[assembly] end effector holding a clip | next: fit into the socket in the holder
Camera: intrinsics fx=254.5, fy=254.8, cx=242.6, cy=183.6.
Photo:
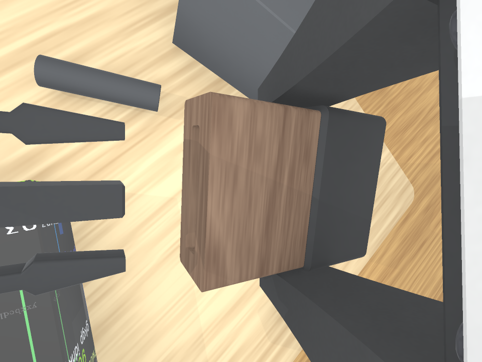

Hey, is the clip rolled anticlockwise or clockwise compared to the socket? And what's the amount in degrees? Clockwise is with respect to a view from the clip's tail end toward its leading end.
0 degrees

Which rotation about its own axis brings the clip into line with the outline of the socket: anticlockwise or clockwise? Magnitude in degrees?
0 degrees

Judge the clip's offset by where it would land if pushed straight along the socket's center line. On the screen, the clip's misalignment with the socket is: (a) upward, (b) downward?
(b) downward

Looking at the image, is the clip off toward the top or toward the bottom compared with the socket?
It's off toward the bottom of the image.

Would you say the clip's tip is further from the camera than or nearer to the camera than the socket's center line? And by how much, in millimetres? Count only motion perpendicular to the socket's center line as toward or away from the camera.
7.7 mm nearer

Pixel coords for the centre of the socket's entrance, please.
[193, 191]

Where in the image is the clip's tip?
[124, 198]

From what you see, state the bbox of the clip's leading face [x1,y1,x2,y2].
[122, 122, 125, 272]

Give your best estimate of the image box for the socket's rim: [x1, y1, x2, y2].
[187, 125, 199, 255]

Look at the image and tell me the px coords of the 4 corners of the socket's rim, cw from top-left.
[192, 125], [199, 125], [194, 255], [187, 247]

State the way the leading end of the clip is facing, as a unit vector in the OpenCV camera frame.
[0.86, -0.02, 0.50]

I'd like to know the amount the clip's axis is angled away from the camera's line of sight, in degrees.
85

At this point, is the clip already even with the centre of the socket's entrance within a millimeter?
No

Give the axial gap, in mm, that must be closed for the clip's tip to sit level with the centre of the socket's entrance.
16.1 mm
